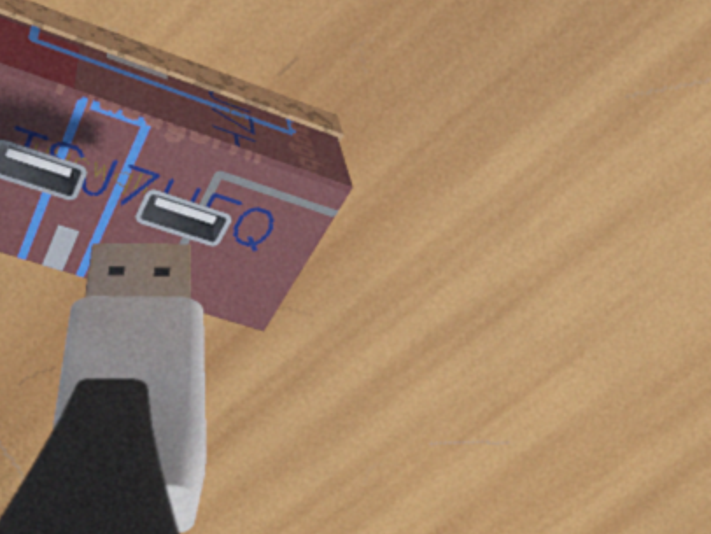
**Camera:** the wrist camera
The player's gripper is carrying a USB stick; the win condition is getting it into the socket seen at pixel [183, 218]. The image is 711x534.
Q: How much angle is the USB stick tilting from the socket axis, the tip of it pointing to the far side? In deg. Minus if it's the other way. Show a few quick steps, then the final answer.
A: Tip at [141, 257]
20 mm back along its center line: [134, 371]
If it were straight, that would be at [140, 371]
The difference has a component of 0.5 px to the near side
At about 6.84 px/mm, that's 0.5 / 6.84 = 0.1 mm
Its rear end leans asin(0.1 / 20) = 0° that way
Answer: 0

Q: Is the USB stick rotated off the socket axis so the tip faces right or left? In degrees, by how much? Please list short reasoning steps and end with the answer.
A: Tip at [141, 257]
20 mm back along its center line: [134, 371]
If it were straight, that would be at [140, 371]
The difference has a component of 6.2 px left
At about 9.46 px/mm, that's 6.2 / 9.46 = 0.7 mm
Its rear end leans asin(0.7 / 20) = 2° that way, so its tip points right
Answer: 2 degrees right

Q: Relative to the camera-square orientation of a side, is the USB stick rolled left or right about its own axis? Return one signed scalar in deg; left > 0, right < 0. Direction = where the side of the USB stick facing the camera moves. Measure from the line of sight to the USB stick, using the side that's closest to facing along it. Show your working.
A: Across its tip, its midline runs from [92, 257] to [190, 257]
Square to the camera, that would run from [92, 254] to [190, 260]
So it's rolled about 4° left
Answer: +4

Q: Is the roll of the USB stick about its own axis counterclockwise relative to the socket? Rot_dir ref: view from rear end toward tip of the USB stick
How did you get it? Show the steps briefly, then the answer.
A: Across its tip, its midline runs from [92, 257] to [190, 257]
Matched to the socket, that would run from [95, 241] to [186, 272]
So it's rolled about 22° counterclockwise
Answer: Yes

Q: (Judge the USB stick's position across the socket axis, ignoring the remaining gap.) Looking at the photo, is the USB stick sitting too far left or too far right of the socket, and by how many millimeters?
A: Too far left, 5.8 mm

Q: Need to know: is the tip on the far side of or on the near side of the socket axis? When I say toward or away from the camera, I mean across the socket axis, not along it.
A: Near side

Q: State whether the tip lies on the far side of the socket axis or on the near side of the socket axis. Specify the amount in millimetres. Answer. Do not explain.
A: 12.8 mm to the near side
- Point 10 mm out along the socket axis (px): [185, 258]
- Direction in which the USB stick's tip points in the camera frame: [0.01, -0.62, 0.78]
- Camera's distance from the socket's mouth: 14.5 cm

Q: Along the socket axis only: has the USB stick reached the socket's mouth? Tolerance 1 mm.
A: No
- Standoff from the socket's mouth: 26.5 mm
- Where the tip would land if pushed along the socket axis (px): [142, 146]
